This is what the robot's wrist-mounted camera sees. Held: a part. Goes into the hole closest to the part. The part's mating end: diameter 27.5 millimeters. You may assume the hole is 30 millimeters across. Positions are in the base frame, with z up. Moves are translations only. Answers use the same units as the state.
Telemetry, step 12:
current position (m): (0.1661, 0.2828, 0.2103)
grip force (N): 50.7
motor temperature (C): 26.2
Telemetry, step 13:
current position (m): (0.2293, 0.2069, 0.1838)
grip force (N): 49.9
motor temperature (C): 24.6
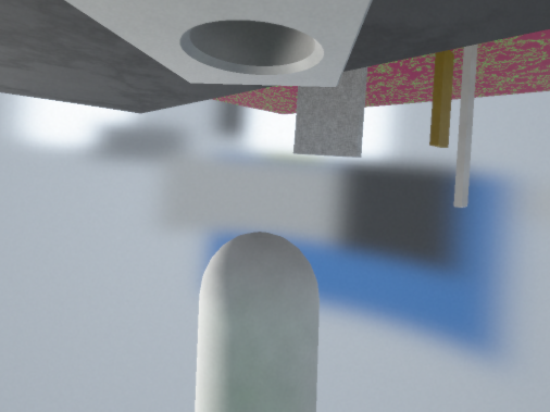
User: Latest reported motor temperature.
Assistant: 24.6 C
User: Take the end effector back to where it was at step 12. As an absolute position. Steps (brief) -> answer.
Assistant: Now at (0.2293, 0.2069, 0.1838)
Move by (-0.0632, 0.0759, 0.0265)
x: 0.2293 - 0.0632 = 0.1661
y: 0.2069 + 0.0759 = 0.2828
z: 0.1838 + 0.0265 = 0.2103
So: (0.1661, 0.2828, 0.2103)
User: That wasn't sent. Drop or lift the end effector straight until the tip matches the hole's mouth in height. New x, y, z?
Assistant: (0.2293, 0.2069, 0.1410)
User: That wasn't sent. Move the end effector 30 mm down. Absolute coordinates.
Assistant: (0.2293, 0.2069, 0.1538)
